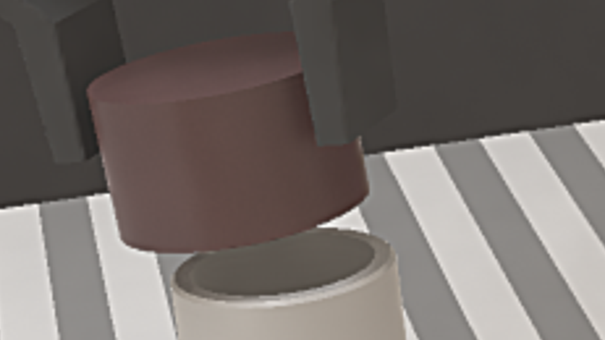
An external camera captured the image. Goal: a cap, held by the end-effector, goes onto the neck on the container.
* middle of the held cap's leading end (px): [245, 212]
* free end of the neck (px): [282, 263]
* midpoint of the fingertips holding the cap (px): [226, 135]
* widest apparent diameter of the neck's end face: 218 px
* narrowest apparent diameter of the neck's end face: 69 px
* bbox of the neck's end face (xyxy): [174, 227, 390, 301]
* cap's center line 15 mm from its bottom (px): [228, 132]
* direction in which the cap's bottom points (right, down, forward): [0.14, 0.94, 0.30]
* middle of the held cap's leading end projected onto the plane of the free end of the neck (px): [252, 262]

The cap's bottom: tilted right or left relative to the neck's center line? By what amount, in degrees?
4° right

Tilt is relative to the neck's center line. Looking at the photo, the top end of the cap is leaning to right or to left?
left

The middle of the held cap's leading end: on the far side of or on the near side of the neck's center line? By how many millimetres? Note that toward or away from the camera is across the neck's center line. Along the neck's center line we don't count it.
3 mm to the far side

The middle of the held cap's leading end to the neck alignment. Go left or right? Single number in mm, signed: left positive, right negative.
-5

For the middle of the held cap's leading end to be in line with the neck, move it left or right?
right

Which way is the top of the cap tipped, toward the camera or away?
away

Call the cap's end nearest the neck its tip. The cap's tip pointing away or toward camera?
toward
